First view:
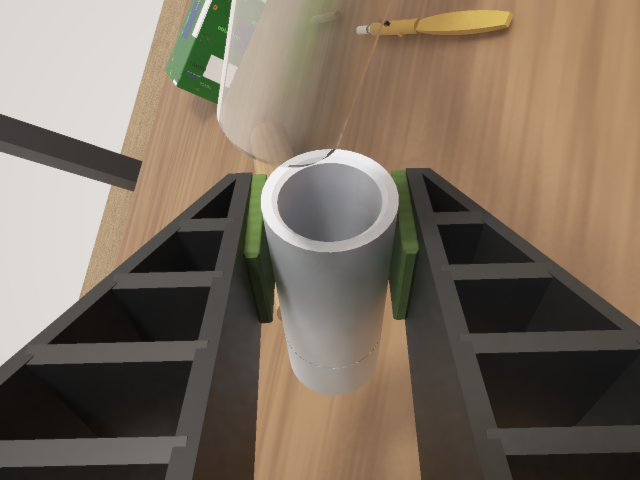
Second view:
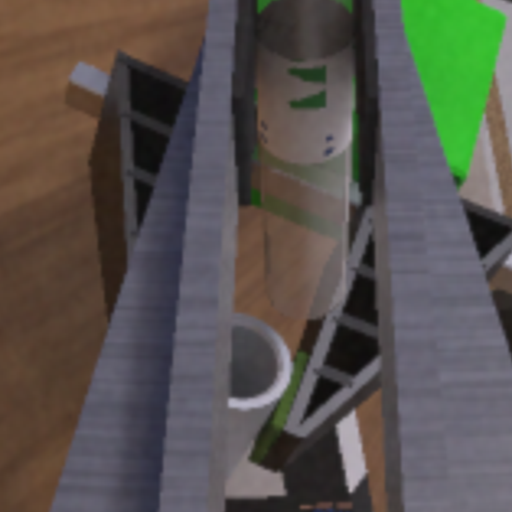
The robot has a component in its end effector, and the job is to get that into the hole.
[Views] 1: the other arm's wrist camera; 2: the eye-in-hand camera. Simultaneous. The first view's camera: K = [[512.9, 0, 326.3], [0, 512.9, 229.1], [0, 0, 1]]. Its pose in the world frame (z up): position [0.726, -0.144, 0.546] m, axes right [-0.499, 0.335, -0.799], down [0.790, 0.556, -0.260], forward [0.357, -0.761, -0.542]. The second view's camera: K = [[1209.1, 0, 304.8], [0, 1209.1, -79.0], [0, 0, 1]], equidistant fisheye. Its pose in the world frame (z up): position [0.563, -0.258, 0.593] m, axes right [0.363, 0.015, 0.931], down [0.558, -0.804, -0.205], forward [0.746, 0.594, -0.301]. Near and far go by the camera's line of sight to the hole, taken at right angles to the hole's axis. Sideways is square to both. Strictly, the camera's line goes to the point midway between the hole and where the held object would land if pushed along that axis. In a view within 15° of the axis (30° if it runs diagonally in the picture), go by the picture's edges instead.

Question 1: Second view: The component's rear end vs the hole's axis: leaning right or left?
left
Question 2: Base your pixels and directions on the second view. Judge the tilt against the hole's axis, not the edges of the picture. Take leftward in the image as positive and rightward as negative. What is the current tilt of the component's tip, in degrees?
-16°
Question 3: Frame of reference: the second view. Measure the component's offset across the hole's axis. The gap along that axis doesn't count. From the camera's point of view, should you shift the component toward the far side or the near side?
The near side
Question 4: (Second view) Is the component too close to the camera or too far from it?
Too far
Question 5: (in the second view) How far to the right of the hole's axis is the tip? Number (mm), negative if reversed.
4.4
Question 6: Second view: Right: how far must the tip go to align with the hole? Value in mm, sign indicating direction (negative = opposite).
-4.4
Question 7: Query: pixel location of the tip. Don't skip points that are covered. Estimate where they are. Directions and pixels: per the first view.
[278, 128]
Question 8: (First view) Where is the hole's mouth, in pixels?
[329, 196]
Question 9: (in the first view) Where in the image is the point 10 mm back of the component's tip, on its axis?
[300, 43]
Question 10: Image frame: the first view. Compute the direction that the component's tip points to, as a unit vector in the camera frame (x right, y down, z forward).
[-0.27, 0.64, 0.72]
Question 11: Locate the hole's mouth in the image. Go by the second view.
[237, 359]
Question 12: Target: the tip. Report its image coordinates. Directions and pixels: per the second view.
[305, 290]
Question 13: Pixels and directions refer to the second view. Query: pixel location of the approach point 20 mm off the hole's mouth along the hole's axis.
[269, 299]
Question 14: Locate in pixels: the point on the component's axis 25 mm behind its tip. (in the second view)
[305, 194]
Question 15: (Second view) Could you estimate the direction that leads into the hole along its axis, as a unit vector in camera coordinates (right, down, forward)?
[-0.29, 0.74, 0.60]
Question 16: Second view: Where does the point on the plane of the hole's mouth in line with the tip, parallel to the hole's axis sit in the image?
[275, 343]
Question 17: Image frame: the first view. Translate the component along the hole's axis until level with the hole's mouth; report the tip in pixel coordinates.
[291, 232]
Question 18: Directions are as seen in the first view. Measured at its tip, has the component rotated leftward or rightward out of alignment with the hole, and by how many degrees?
Leftward, 17°
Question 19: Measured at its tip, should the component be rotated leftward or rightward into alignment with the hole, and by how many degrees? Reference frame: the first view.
Rightward, 17°
